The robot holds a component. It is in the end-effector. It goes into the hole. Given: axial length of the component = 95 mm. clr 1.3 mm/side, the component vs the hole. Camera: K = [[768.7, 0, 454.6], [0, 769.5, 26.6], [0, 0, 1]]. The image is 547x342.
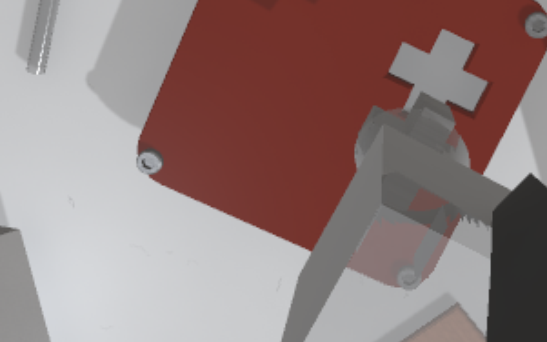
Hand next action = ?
Swing the component's rear end 4° to the left and 4° away from the viewer, pivoting on its tip. Turn it 4° anticlockwise, as seen from its rear end. Shift the component 4.6 mm to the right and 7.5 mm toward the viewer. Then push it straight in.
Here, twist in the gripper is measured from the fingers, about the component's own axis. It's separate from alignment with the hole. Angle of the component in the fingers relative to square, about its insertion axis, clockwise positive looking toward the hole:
-13°
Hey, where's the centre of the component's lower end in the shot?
(410, 141)
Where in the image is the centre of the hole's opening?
(438, 79)
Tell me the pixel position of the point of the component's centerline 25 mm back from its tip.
(414, 173)
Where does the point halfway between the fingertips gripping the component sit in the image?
(427, 297)
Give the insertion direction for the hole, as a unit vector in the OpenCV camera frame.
[0.00, -0.18, 0.98]
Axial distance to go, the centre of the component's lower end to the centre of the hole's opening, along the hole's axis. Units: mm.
Can't tell exactly when looking along the axis: about 24 to 45 mm. A side view would settle it.
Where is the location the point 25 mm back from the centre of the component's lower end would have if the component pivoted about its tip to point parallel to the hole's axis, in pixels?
(403, 182)
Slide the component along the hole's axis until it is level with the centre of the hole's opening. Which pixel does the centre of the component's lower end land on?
(417, 103)
